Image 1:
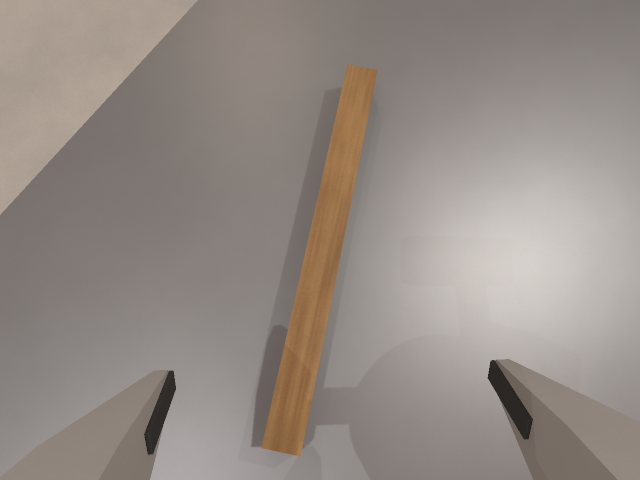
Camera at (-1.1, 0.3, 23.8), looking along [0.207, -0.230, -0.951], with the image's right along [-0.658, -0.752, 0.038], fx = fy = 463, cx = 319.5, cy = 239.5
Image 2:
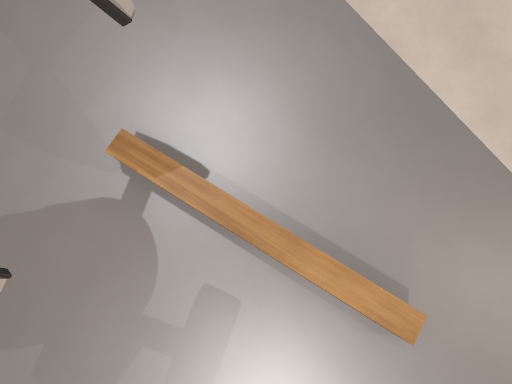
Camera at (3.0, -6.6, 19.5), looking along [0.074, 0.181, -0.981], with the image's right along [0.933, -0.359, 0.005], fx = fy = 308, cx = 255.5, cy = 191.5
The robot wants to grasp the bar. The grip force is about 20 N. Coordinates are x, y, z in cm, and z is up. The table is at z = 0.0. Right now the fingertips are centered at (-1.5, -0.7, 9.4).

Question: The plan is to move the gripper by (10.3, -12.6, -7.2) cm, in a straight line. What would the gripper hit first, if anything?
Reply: Nothing
